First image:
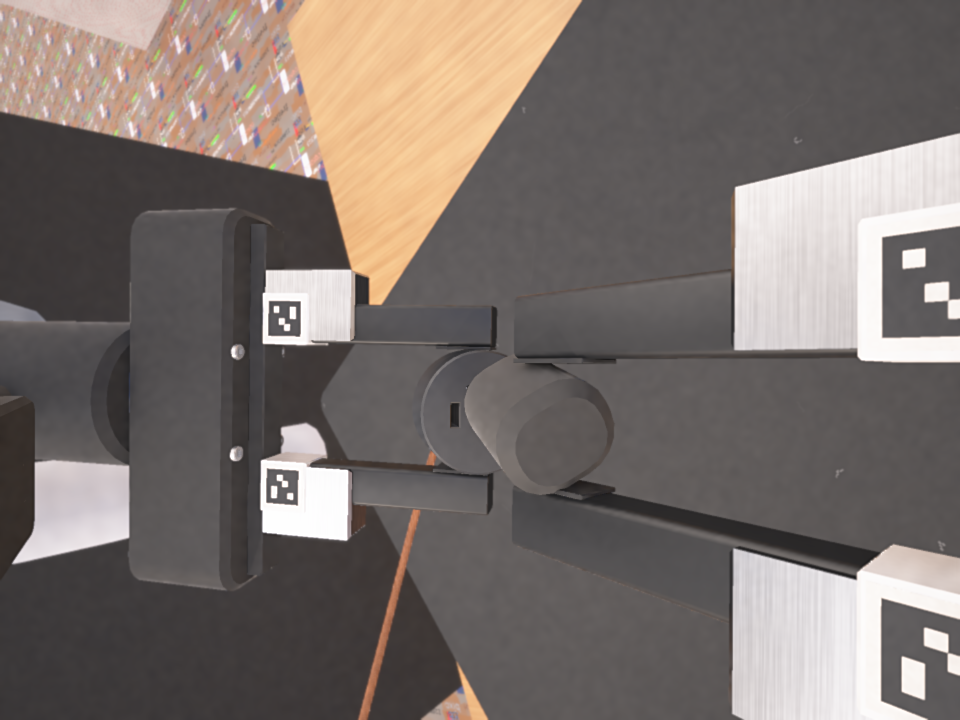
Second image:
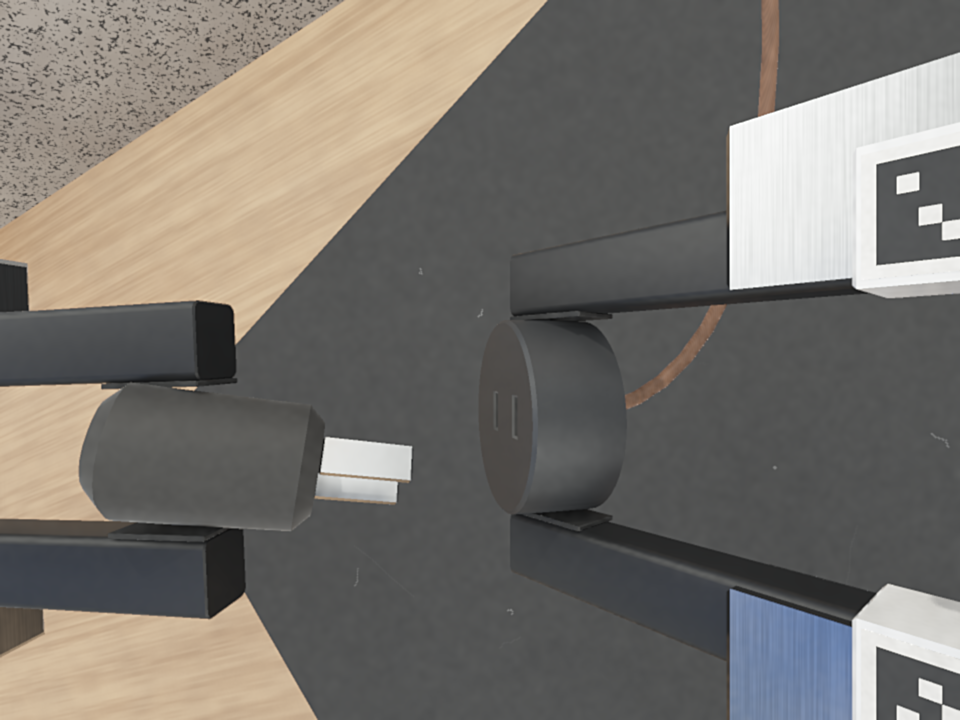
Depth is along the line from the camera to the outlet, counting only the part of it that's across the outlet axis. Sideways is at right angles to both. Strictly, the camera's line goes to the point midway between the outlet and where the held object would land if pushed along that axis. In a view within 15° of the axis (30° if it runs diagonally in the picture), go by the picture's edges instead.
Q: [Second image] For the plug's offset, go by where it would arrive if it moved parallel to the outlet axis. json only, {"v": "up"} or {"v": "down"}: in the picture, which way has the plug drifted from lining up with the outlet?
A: {"v": "down"}
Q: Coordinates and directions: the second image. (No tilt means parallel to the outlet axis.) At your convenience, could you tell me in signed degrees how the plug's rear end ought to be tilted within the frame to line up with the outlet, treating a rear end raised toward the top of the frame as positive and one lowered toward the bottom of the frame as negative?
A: -8.2°
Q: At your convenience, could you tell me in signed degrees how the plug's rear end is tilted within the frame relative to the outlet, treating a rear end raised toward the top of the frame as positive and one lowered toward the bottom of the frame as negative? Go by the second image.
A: +8.2°
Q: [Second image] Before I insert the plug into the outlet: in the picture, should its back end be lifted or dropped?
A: Dropped
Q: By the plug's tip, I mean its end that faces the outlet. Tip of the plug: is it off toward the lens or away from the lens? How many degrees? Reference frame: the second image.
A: Away from the lens, 3.4°
